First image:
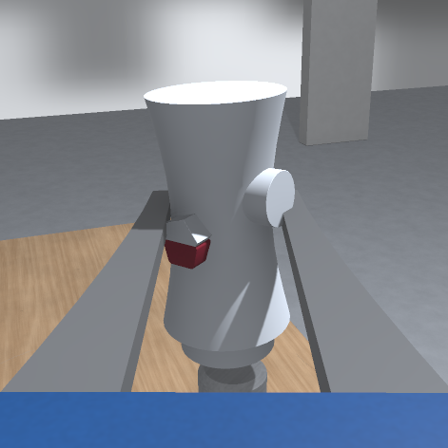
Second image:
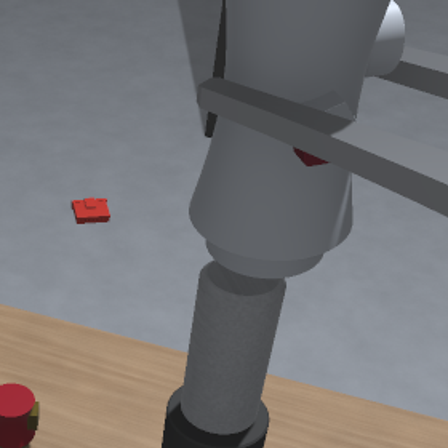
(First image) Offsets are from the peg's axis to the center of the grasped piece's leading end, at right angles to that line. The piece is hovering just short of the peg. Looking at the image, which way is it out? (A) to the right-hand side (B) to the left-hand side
B

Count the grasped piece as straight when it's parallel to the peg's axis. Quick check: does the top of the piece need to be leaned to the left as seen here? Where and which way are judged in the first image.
No.

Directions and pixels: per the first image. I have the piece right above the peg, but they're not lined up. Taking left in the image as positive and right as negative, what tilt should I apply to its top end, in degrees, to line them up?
-2.1°

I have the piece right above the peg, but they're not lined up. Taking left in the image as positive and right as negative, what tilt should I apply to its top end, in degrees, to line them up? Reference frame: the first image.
-2.1°

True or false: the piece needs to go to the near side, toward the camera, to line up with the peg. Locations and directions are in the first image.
False

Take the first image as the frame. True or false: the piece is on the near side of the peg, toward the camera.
True

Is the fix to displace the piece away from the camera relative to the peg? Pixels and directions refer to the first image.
Yes
